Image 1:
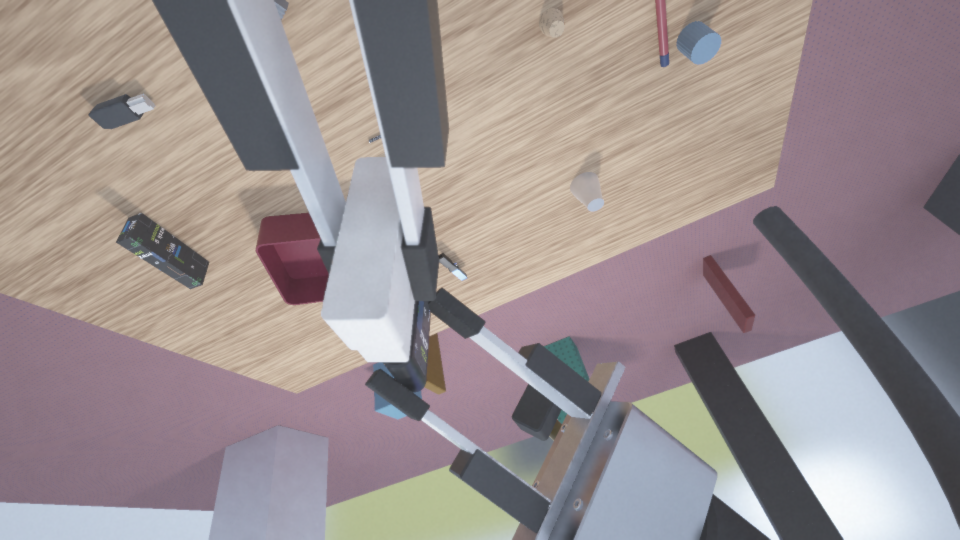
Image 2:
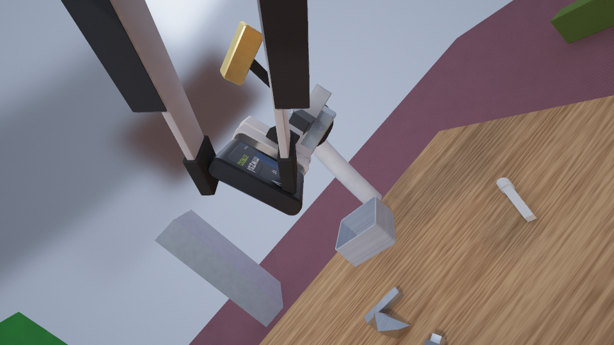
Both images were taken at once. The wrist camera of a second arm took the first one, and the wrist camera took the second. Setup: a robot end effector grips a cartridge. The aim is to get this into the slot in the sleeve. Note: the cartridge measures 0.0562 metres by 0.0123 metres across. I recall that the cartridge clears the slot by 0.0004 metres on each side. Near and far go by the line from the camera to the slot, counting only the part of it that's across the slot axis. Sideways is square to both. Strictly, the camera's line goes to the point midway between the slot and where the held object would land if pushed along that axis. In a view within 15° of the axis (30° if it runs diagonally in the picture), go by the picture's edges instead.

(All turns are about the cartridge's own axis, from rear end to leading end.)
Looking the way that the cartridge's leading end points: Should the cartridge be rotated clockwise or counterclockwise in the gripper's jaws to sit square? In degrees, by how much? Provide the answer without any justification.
32° counterclockwise

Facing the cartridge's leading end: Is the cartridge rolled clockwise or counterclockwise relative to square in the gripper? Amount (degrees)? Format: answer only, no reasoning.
32° counterclockwise
